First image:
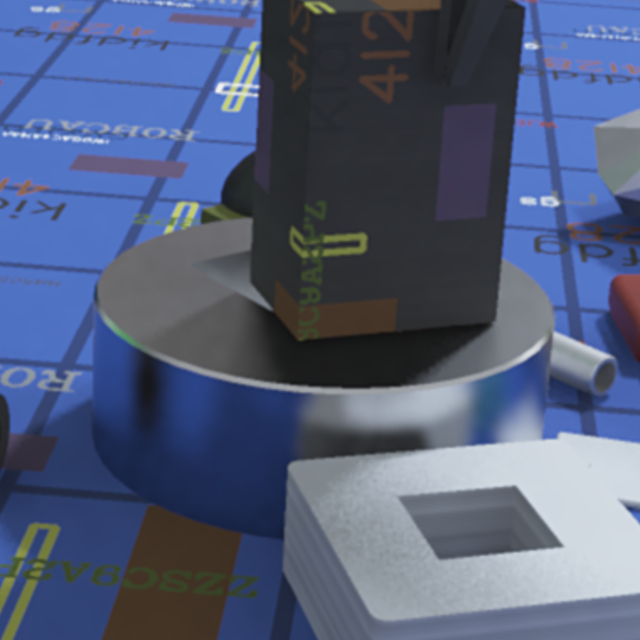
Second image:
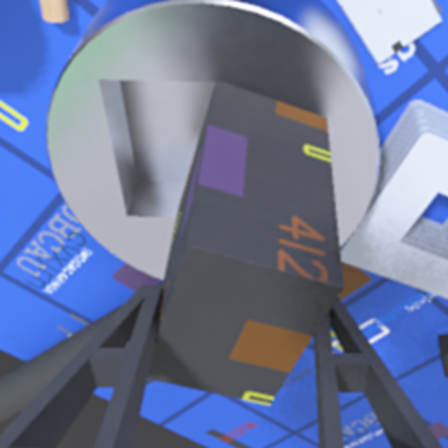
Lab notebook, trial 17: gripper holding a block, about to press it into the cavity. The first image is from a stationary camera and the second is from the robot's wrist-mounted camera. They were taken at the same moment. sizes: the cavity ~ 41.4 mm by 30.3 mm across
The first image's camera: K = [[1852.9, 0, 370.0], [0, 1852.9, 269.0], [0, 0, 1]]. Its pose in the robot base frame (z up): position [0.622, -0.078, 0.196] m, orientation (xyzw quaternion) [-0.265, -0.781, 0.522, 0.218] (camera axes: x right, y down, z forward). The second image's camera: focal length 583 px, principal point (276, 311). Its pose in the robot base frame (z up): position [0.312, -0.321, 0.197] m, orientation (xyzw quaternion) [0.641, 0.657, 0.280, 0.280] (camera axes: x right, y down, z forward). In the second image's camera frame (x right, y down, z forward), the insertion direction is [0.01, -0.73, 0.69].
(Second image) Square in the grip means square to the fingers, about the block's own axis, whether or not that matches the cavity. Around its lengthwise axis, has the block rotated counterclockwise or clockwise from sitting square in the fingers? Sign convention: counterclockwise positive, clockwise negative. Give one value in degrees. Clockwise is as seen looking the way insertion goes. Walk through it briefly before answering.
Across its tip, its midline runs from (195, 148) to (297, 181)
Square in the fingers, that would run from (194, 164) to (301, 166)
So it's rolled about 19° clockwise
Final answer: -19
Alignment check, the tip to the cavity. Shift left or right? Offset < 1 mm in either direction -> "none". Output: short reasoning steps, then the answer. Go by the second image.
Tip at (248, 165), cavity at (170, 155)
Gap along the axis ≈ 0.4 mm
Pushed straight in, it lands at (248, 164)
Its miss has a component of 78.2 px right
Scale that way ≈ 3.74 px/mm
Offset = 78.2 / 3.74 = 20.9 mm
Final answer: Left
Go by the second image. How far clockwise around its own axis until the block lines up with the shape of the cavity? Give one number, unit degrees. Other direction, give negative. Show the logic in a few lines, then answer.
Across its tip, its midline runs from (195, 148) to (297, 181)
Matched to the cavity, that would run from (194, 164) to (301, 166)
So it's rolled about 19° clockwise
Final answer: -19
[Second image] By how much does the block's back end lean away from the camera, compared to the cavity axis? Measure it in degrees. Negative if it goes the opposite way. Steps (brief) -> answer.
If it were straight, the block would be seen about 33° from end-on
It's seen about 33° from end-on
Its back end leans 33 - 33 = 0°
Final answer: 0
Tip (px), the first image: (370, 302)
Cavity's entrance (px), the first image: (312, 268)
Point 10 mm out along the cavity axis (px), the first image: (315, 222)
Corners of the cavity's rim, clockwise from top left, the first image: (186, 264), (344, 228), (437, 273), (277, 313)
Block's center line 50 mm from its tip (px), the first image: (388, 53)
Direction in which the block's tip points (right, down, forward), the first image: [-0.06, 0.93, 0.36]
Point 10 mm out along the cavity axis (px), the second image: (165, 176)
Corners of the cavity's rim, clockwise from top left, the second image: (98, 79), (222, 82), (229, 218), (126, 216)
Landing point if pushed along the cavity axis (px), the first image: (370, 304)
